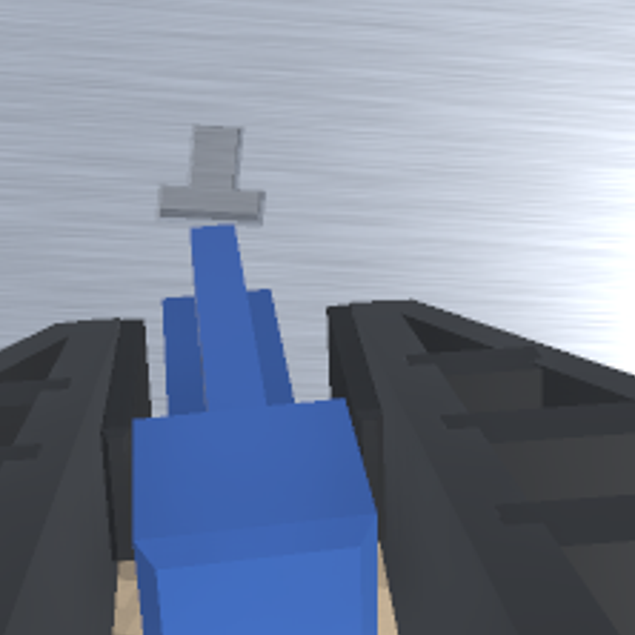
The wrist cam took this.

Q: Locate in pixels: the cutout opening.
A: (213, 176)
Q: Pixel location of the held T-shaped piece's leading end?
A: (215, 273)
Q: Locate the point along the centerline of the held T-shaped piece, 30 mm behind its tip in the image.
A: (252, 557)
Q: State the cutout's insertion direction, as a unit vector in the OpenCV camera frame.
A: [-0.08, -0.37, 0.92]
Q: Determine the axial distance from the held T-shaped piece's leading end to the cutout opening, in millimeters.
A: 14.7 mm
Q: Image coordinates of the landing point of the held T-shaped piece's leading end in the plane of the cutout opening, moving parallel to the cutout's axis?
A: (210, 189)
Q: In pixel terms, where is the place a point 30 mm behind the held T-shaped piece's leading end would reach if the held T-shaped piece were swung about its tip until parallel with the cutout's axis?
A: (232, 556)
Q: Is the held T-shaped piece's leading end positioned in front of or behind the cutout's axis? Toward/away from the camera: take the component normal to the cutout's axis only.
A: behind
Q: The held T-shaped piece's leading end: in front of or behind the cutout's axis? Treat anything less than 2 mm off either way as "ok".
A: ok
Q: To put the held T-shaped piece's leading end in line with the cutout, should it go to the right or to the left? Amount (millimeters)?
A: right, 0.4 mm
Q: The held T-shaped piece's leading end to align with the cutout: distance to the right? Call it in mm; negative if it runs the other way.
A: 0.4
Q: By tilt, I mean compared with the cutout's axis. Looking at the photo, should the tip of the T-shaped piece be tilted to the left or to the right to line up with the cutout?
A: To the right.
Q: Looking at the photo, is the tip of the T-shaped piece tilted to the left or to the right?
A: To the left.
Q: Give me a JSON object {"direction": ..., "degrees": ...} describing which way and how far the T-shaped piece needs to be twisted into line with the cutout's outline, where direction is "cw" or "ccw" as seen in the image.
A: {"direction": "cw", "degrees": 8}
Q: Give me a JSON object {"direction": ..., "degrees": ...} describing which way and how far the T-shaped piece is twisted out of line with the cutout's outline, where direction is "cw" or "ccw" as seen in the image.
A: {"direction": "ccw", "degrees": 8}
